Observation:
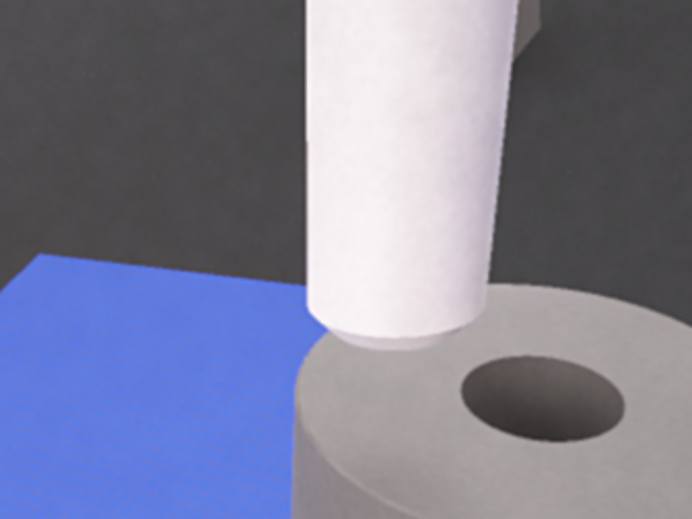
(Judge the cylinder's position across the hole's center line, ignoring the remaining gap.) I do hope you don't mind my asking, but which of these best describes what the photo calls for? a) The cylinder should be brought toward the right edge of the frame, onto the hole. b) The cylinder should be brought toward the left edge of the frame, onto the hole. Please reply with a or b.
a
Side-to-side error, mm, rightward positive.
-14 mm
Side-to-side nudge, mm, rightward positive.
14 mm
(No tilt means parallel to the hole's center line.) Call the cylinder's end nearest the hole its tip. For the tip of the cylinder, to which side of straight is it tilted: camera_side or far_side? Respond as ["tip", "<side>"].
["tip", "camera_side"]
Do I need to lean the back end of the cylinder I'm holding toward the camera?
Yes.
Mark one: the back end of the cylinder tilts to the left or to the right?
left
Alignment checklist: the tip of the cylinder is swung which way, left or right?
right
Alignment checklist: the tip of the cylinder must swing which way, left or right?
left
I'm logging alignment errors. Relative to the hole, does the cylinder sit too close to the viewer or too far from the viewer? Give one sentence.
It sits too close to the viewer.
